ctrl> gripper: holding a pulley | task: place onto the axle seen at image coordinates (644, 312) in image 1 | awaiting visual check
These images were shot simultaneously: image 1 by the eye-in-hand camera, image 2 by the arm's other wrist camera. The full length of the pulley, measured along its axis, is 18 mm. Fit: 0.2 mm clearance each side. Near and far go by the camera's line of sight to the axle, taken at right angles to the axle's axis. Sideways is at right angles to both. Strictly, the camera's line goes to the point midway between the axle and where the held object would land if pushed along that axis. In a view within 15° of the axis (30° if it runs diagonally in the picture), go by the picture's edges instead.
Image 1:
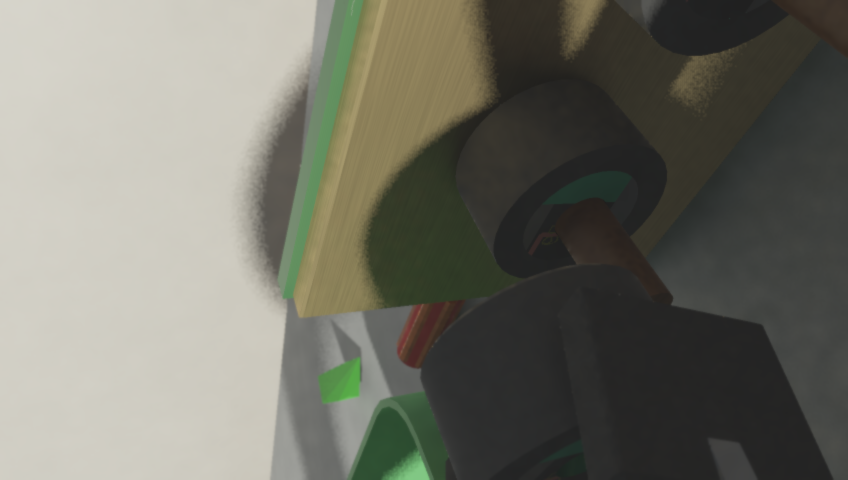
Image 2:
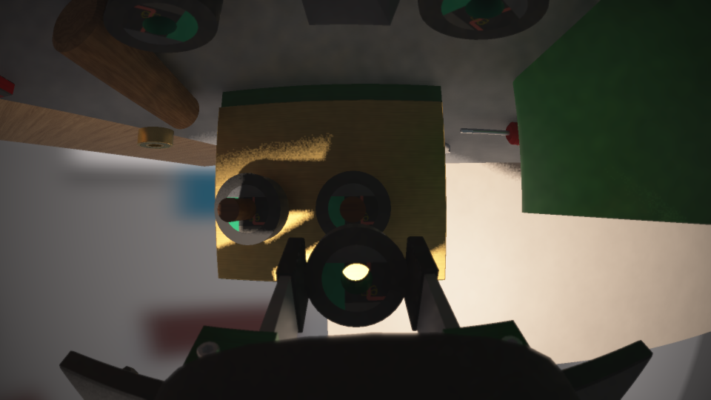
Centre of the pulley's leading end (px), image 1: [529, 335]
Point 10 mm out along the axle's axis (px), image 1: [682, 367]
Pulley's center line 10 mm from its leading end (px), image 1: [562, 398]
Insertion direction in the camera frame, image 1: [-0.34, -0.73, 0.59]
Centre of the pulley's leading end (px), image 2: [355, 267]
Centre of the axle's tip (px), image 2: [352, 209]
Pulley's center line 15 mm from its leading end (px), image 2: [356, 276]
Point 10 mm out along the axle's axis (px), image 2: [352, 210]
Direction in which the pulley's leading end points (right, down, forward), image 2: [-0.02, 0.01, 1.00]
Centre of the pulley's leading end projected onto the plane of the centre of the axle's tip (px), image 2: [355, 267]
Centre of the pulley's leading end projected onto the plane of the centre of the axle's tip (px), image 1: [528, 332]
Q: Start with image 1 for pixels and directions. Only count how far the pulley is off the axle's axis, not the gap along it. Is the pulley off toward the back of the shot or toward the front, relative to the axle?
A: Toward the front
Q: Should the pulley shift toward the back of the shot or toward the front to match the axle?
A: Toward the back
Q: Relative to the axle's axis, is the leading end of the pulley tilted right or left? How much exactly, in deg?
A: Right, 1°
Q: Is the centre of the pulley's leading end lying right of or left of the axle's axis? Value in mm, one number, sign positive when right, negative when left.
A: -16.1
